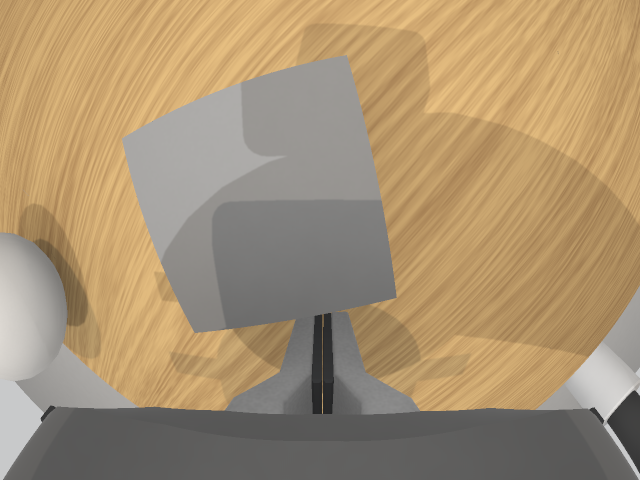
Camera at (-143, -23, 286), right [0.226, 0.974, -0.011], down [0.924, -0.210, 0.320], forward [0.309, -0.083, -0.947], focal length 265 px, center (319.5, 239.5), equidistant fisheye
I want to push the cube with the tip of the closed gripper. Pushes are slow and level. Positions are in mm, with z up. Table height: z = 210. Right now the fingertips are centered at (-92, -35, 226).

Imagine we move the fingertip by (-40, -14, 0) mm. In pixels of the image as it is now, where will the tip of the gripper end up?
(233, 227)

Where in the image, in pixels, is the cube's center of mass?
(273, 194)

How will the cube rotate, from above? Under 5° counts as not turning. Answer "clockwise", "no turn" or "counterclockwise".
clockwise
